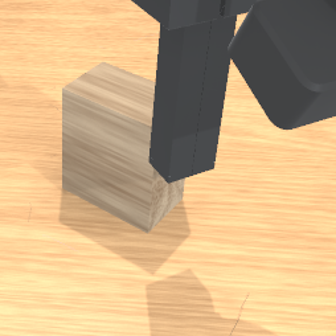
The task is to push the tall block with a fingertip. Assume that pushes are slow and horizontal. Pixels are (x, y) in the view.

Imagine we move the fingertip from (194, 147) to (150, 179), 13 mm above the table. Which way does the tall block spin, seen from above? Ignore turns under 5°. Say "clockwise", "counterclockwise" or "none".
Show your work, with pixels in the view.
In the view, it goes mostly left.
The center of mass is at (124, 145). Projected to the push's height, it's at (123, 174).
The push's line passes below the center of mass.
Pushing left, below the center of mass, turns it clockwise.
Answer: clockwise
